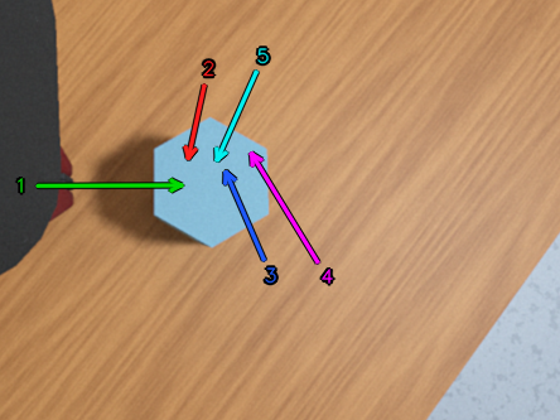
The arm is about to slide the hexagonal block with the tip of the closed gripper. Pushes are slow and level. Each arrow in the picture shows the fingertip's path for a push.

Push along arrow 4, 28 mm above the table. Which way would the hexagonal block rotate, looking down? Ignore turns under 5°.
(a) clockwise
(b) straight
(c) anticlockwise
c
